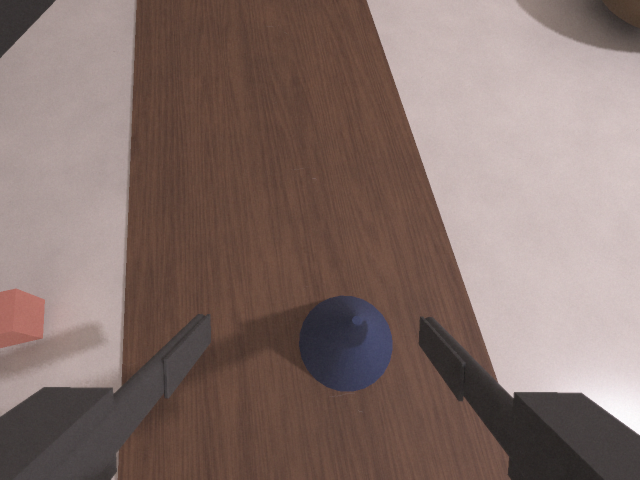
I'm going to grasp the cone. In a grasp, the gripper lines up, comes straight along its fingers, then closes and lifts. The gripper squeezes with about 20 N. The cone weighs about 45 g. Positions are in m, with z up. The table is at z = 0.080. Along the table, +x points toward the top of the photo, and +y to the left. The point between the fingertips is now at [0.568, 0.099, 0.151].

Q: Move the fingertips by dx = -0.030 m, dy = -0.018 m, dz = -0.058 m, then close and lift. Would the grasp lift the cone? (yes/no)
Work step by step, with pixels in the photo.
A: Open fingertips: [268, 409] and [432, 410]
Their height above the table: 0.014 m
Way in: clear.
Between the pads: nothing. They close 0.013 m short of it.
Answer: no
